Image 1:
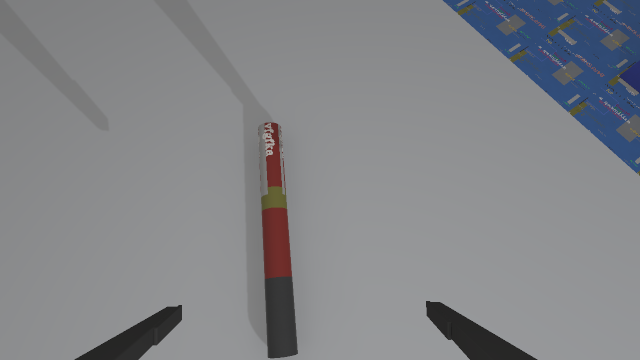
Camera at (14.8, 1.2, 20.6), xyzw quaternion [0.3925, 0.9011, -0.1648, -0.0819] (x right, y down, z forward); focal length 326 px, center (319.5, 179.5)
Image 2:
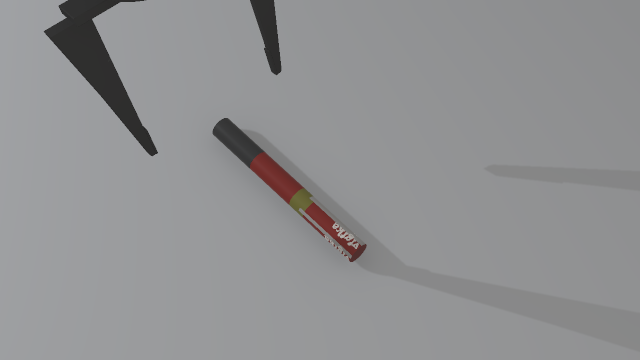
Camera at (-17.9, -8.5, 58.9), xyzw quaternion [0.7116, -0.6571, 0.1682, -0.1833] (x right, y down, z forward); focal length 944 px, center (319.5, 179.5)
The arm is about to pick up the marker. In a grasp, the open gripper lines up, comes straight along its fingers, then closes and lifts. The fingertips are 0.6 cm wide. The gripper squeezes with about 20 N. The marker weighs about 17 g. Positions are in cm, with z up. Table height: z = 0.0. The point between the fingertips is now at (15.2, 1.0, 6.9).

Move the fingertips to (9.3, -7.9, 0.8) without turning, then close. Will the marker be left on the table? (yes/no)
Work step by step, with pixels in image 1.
Open fingertips: (201, 145) and (341, 144)
Their height above the table: 0.8 cm
Way in: clear.
The fingers overlap it by 1.0 cm from their tips.
Width at the pads: 1.5 cm
Once gripped, the pads press on it about 5° from head-on.
Weight: about 17 g
Center of mass: (275, 228)
The pads can hold that.
Answer: no

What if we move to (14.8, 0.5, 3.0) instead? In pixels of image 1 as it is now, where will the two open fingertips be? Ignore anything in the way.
(209, 298) and (397, 295)
